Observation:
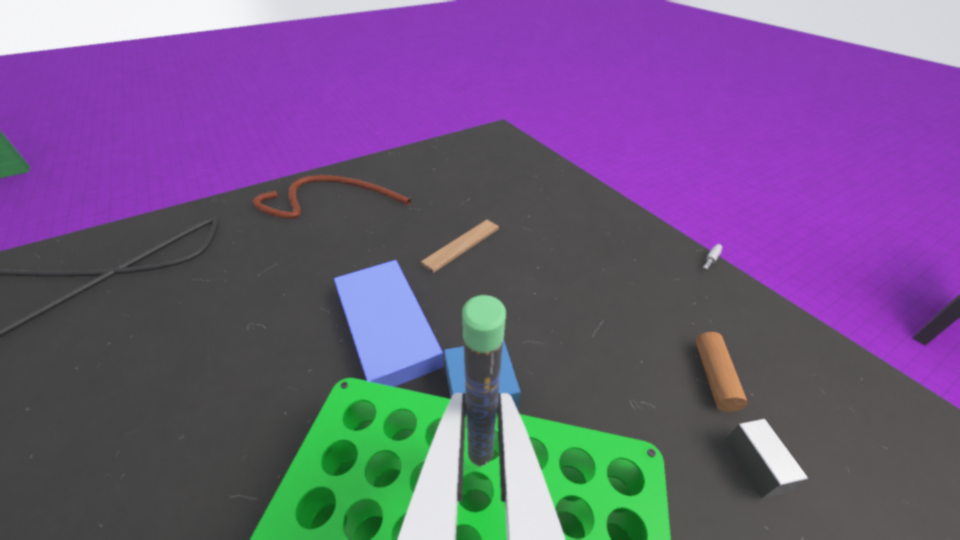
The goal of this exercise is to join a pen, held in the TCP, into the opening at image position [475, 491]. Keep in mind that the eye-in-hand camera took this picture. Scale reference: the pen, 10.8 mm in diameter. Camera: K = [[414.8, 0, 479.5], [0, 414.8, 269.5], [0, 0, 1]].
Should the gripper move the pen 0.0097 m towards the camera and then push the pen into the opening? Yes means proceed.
No. Swing the pen's top 4.3° away from the camera, pivoting on its leading end. Then make that move, and slide it straight in.
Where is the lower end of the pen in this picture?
[480, 466]
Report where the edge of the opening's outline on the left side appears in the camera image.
[456, 491]
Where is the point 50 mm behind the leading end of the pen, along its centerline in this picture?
[481, 422]
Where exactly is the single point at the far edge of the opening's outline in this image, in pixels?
[475, 471]
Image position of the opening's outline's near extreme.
[474, 512]
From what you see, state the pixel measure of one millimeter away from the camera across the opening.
2.4
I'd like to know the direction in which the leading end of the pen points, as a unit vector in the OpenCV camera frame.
[-0.01, 0.68, 0.74]
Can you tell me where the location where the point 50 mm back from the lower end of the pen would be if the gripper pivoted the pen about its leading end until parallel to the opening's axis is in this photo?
[481, 413]
